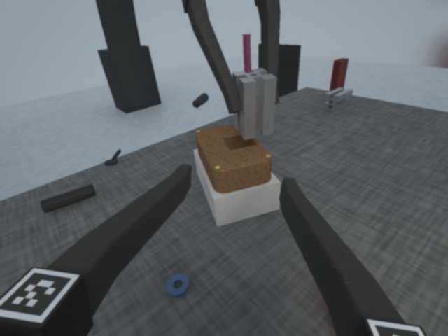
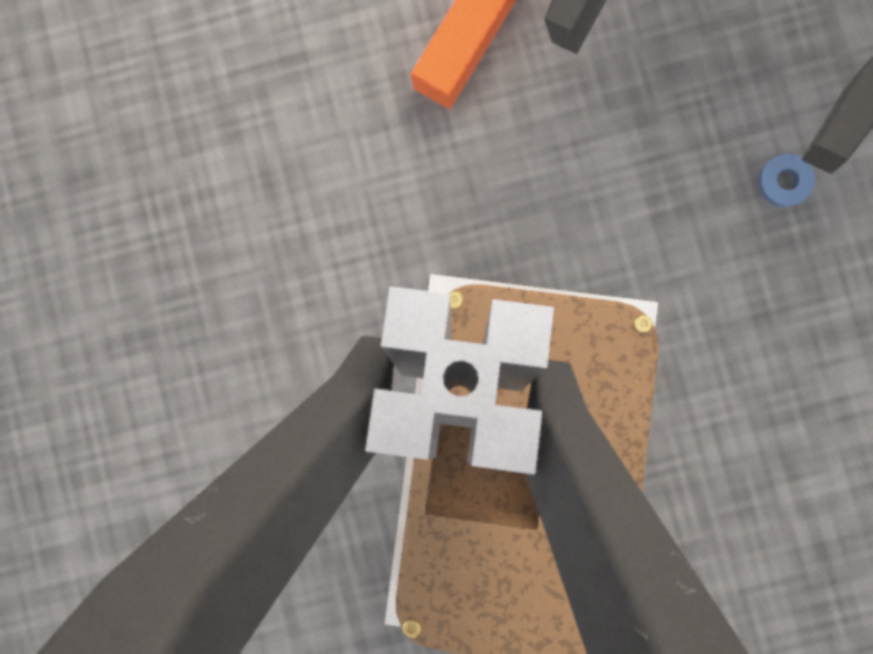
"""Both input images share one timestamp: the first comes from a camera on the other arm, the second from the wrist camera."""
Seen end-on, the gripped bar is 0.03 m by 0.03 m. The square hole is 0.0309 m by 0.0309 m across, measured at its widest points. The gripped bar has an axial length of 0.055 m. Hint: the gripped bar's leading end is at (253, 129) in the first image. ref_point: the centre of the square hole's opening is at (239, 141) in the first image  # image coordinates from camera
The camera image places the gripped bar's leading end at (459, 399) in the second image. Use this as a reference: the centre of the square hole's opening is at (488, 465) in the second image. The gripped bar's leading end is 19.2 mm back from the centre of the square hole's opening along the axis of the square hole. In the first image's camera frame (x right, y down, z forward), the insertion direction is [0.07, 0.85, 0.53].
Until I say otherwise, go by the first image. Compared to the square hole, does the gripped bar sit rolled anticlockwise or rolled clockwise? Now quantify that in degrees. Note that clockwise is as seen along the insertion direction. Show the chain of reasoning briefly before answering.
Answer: Across its tip, its midline runs from (239, 132) to (266, 126)
Matched to the square hole, that would run from (239, 132) to (266, 126)
So it's rolled about 0°
=> 0°

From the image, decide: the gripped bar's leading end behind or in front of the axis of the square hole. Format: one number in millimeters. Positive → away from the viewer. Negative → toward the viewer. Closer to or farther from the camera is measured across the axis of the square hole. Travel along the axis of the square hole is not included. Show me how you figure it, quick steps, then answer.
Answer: Tip at (253, 129), square hole at (239, 141)
Gap along the axis ≈ 19.2 mm
Pushed straight in, it lands at (253, 146)
Its miss has a component of 5.6 px toward the viewer
Scale that way ≈ 0.42 px/mm
Offset = 5.6 / 0.42 = 13.3 mm
=> -13.3

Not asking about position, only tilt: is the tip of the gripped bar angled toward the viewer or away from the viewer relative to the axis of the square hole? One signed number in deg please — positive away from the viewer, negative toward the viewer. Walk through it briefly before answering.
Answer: If it were straight, the gripped bar would be seen about 66° from end-on
It's seen about 60° from end-on
Its back end leans 66 - 60 = 6° toward the viewer, so its tip points away from the viewer
=> 6

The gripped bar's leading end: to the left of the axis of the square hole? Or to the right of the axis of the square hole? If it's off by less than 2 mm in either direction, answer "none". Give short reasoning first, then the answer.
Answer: Tip at (253, 129), square hole at (239, 141)
Gap along the axis ≈ 19.2 mm
Pushed straight in, it lands at (253, 146)
Its miss has a component of 14.0 px to the right
Scale that way ≈ 0.92 px/mm
Offset = 14.0 / 0.92 = 15.2 mm
=> right

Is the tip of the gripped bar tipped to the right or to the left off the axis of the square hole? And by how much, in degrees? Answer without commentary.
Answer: left, 1°

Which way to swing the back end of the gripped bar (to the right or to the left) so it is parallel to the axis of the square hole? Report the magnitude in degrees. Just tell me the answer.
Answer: left, 1°

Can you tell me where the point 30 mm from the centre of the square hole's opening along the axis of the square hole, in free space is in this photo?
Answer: (237, 115)

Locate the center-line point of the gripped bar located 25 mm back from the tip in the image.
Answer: (253, 106)

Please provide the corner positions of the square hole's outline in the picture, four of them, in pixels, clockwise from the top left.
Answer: (222, 138), (247, 133), (257, 144), (230, 150)

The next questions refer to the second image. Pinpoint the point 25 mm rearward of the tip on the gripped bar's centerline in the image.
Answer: (459, 391)

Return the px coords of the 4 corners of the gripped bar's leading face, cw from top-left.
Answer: (408, 332), (526, 348), (512, 467), (391, 451)

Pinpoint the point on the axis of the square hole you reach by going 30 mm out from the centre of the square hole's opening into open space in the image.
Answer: (489, 481)

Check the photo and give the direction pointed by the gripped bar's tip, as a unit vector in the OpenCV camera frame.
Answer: [0.02, 0.16, 0.99]

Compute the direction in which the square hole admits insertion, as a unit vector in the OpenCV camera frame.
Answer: [0.05, 0.05, 1.00]

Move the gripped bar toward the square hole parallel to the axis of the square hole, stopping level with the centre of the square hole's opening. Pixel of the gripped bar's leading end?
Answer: (460, 396)
